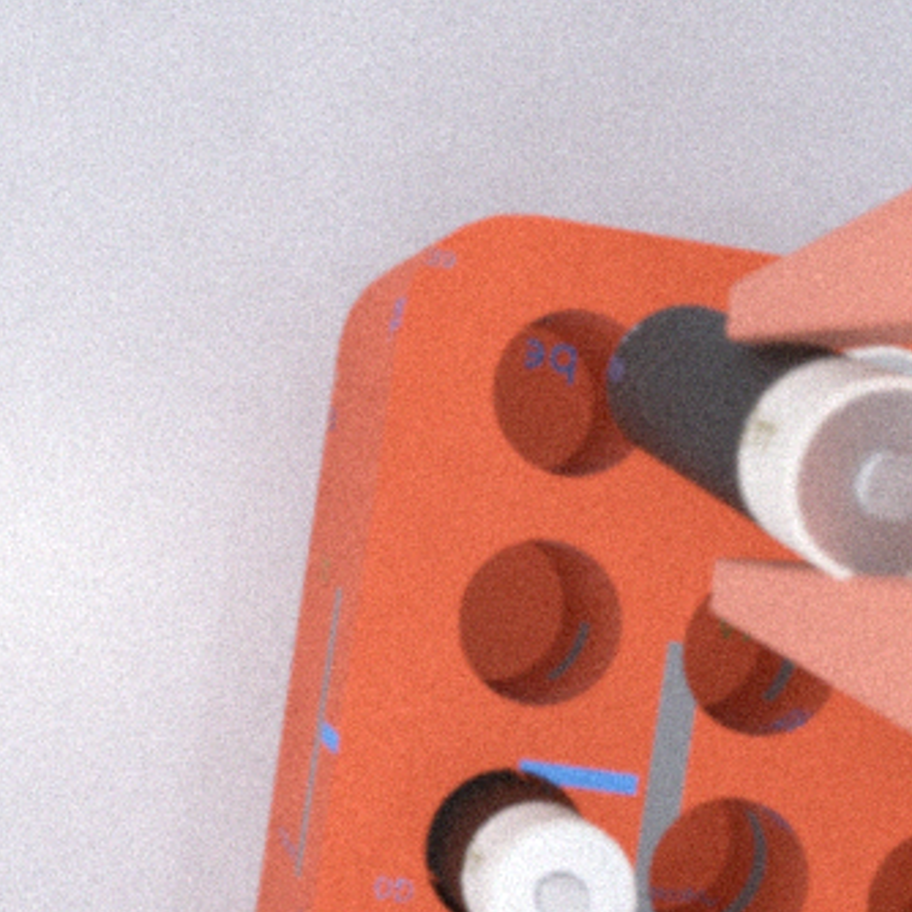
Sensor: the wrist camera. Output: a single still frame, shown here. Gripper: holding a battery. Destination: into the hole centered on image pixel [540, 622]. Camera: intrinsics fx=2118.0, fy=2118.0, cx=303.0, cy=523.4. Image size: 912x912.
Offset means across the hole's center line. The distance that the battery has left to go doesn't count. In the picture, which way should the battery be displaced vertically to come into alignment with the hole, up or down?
Down
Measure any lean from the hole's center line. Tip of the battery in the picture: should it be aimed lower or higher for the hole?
lower
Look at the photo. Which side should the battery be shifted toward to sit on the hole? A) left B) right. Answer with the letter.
A
